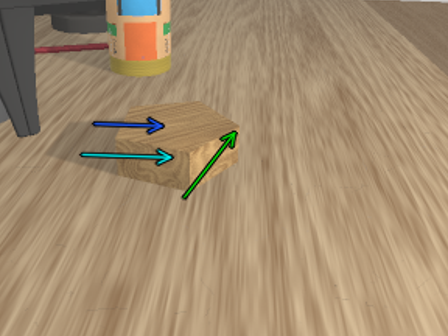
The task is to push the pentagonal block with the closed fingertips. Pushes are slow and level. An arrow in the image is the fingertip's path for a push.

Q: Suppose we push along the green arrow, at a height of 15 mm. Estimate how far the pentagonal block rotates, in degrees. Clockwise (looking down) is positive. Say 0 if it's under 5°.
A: -54

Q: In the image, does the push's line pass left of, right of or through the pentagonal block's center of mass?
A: Right of it

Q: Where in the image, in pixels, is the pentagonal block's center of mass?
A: [175, 141]

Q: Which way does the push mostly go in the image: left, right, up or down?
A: up
